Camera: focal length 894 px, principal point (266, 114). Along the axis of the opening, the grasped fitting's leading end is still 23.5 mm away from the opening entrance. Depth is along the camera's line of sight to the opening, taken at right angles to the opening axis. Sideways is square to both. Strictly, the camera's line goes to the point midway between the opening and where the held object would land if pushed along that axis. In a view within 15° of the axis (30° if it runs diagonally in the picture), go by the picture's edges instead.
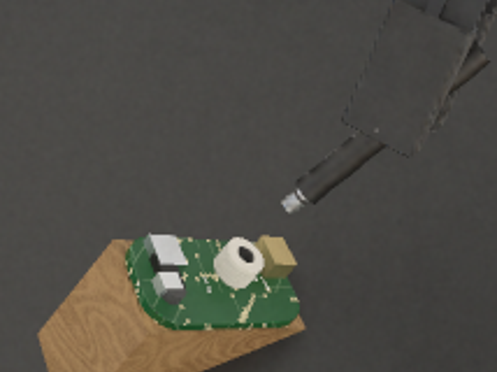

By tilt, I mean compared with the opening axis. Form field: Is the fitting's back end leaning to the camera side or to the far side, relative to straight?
The back end leans 10° to the far side.

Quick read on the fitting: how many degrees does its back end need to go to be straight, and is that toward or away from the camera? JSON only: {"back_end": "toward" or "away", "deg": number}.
{"back_end": "toward", "deg": 10}

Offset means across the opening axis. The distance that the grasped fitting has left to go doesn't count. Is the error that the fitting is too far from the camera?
No

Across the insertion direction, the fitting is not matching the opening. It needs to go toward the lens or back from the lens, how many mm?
Back from the lens, 5.4 mm.

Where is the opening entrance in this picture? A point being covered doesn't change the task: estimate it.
(246, 254)

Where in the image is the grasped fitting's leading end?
(287, 207)

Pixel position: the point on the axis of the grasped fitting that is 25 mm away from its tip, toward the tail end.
(361, 147)

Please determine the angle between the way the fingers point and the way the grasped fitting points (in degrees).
27

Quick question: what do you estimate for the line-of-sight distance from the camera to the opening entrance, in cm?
24.7 cm

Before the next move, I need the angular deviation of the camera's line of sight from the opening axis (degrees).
54

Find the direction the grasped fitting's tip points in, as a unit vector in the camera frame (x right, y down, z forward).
[-0.72, 0.62, 0.31]

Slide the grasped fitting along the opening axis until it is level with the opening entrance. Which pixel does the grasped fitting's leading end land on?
(237, 262)
